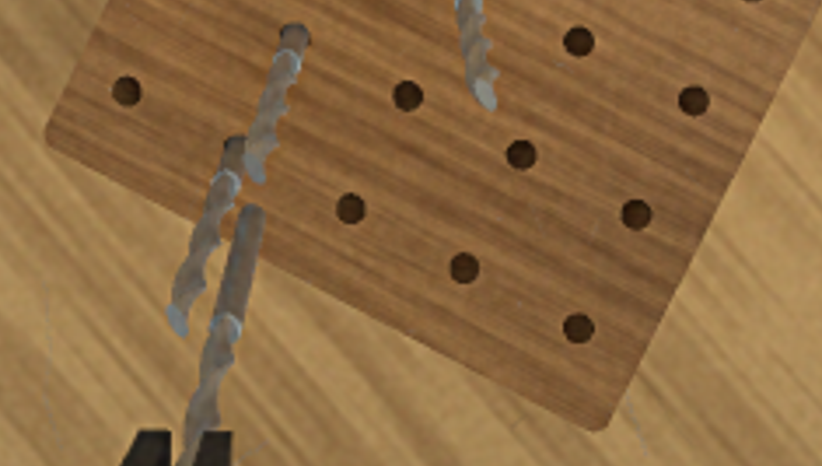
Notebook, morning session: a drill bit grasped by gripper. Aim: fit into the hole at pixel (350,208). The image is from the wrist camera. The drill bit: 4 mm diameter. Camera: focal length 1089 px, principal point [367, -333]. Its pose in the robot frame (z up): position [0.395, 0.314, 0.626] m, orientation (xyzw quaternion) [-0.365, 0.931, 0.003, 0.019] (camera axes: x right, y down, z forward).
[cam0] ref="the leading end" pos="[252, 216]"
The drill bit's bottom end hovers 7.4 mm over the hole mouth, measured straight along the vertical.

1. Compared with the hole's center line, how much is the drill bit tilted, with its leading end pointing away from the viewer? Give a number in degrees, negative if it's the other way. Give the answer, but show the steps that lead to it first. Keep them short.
If it were straight, the drill bit would be seen about 27° from end-on
It's seen about 29° from end-on
Its back end leans 29 - 27 = 2° away from the viewer, so its leading end points toward the viewer
So: -2
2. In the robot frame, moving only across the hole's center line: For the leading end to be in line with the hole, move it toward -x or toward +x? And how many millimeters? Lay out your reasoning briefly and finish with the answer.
Move to the right ≈ 14.0 mm, along [-0.85, -0.53, 0.00]
Move away from the viewer ≈ -0.4 mm, along [-0.53, 0.85, 0.00]
x: 14.0 × -0.85 + -0.4 × -0.53 = -11.7 mm
So: -x, 11.7 mm
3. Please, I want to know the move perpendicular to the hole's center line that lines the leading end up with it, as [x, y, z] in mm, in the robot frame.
[-11.7, -7.7, 0.0]
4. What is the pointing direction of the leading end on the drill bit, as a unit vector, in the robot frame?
[0.03, -0.02, -1.00]
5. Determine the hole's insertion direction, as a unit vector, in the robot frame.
[0.00, 0.00, -1.00]
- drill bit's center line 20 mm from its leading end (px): [232, 300]
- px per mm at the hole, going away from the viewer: 6.6
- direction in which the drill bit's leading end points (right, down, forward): [0.02, -0.03, 1.00]
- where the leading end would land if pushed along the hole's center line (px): [259, 192]
